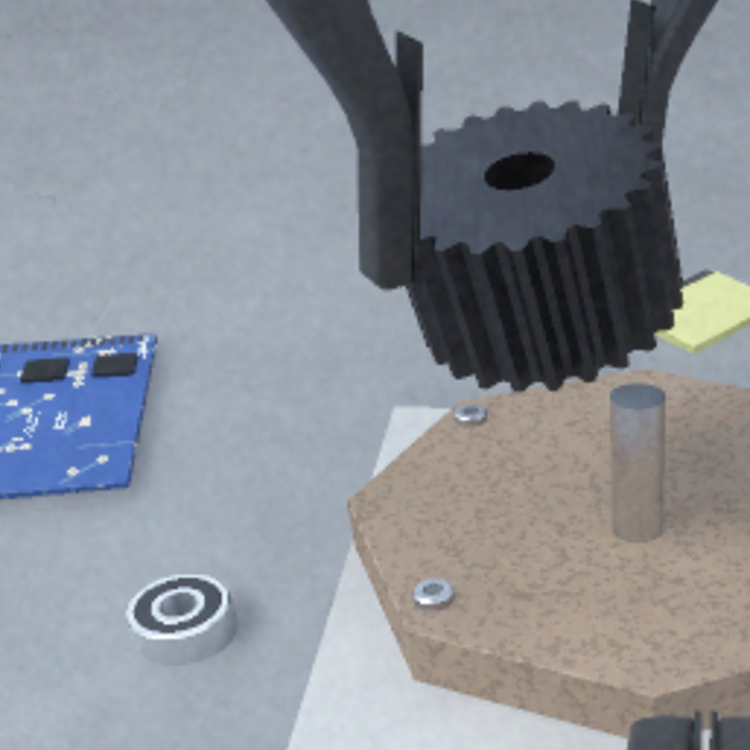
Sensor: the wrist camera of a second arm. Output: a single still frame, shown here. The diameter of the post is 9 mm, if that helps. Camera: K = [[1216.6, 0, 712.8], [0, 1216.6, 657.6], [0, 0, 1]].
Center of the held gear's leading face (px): (554, 309)
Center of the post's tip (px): (637, 396)
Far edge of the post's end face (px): (636, 383)
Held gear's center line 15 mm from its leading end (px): (531, 217)
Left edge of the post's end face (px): (609, 396)
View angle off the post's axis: 63°
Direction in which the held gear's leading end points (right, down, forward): [0.11, 0.63, 0.77]
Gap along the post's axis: 15 mm
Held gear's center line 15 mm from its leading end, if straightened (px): (549, 207)
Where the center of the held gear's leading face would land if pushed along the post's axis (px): (558, 402)

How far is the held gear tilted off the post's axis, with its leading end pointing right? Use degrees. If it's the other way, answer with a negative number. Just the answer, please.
10

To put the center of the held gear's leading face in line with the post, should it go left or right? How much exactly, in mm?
12 mm right

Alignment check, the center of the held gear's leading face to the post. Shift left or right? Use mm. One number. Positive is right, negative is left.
12

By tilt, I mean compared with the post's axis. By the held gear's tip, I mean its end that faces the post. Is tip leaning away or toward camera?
away
